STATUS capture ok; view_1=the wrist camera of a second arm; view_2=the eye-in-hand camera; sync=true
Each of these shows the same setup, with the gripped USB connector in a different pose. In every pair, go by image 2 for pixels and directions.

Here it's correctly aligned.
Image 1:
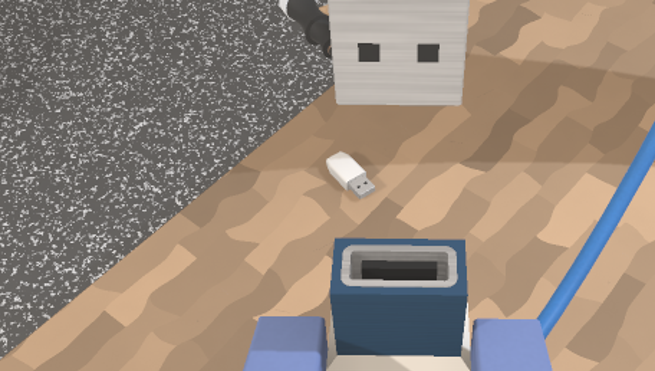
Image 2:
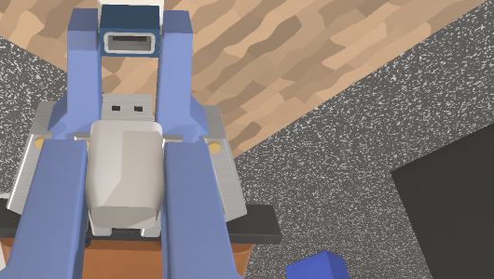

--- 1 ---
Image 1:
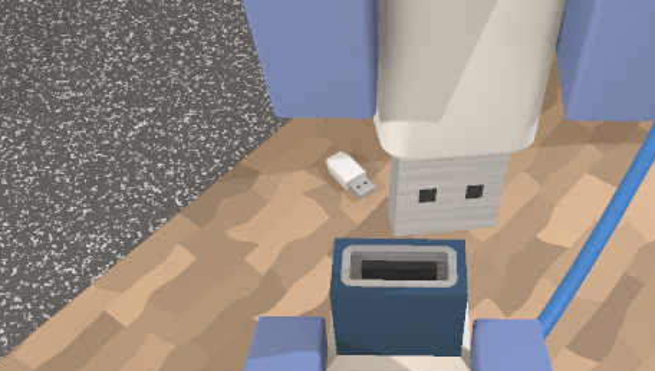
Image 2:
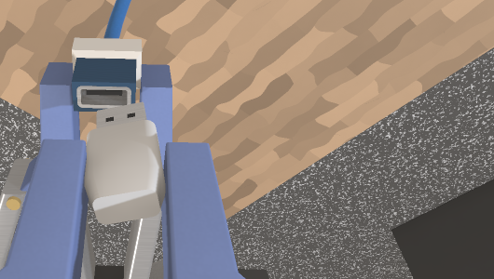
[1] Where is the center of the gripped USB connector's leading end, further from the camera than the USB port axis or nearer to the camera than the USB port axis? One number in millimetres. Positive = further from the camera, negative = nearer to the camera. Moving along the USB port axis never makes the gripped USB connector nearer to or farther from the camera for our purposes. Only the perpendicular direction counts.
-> -1
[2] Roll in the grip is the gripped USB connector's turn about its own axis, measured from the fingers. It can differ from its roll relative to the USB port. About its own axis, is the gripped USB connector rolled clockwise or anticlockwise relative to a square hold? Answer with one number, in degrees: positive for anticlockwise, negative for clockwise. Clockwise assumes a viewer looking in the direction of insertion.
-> 12
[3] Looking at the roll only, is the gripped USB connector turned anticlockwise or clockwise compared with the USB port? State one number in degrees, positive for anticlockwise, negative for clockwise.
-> 12
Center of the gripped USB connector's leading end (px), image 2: (121, 113)
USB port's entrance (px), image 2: (104, 97)

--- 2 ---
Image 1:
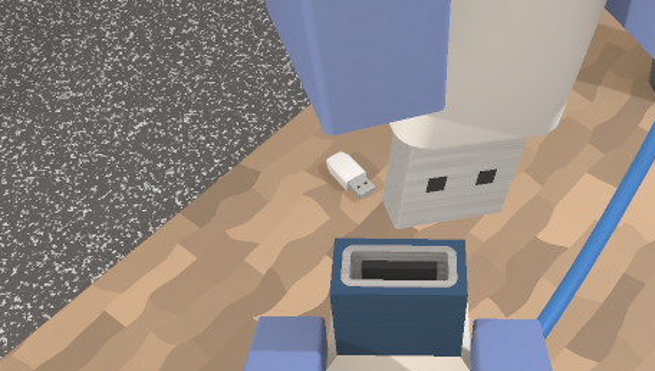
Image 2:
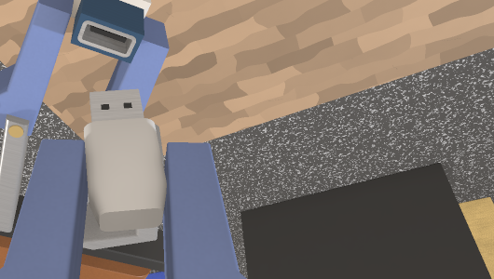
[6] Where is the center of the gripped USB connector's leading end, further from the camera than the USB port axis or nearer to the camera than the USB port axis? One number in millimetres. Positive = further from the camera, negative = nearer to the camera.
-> 6
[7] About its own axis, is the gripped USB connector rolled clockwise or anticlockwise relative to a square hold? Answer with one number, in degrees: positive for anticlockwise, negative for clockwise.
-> 0
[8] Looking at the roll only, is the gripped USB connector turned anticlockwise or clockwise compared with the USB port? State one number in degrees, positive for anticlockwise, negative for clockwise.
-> 21
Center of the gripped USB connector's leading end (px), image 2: (114, 96)
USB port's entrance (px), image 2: (107, 39)

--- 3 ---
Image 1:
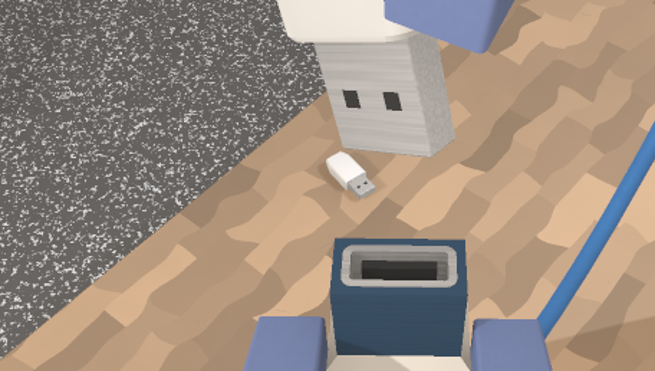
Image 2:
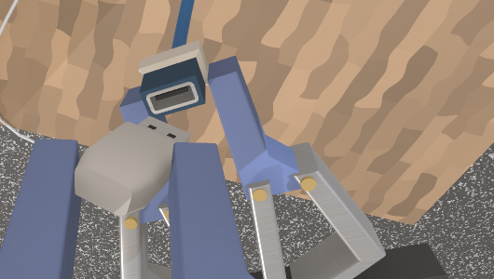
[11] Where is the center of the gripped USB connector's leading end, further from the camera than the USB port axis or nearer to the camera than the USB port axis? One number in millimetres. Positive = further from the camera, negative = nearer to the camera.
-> 0
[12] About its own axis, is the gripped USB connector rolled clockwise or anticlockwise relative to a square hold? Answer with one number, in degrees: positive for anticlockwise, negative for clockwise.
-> -14
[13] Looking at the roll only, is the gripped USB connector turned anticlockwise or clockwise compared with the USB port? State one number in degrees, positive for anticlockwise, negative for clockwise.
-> -35
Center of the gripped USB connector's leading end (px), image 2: (167, 132)
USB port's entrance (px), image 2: (172, 98)

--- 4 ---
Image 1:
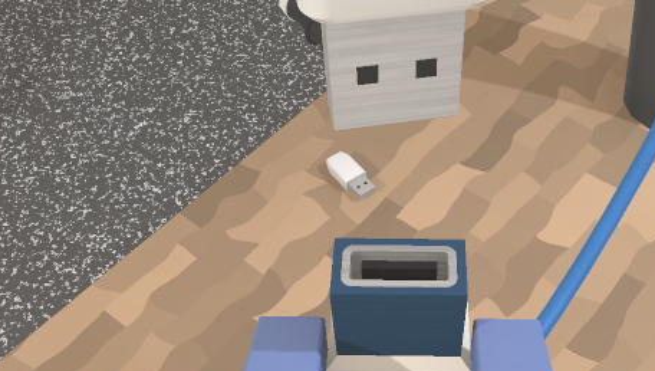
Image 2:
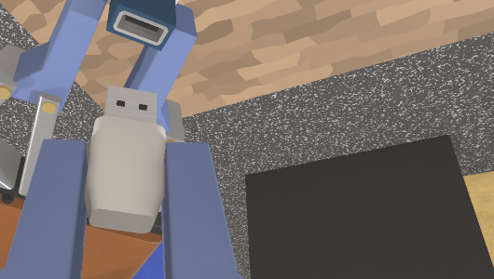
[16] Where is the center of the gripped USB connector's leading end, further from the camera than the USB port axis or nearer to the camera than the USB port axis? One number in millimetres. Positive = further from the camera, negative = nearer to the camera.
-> 1
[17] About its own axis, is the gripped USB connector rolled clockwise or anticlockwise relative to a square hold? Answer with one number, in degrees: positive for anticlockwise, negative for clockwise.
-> -10
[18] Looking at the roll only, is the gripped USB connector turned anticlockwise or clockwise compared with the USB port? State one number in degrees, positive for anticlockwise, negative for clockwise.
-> 12
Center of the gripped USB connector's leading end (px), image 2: (131, 95)
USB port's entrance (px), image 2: (140, 28)
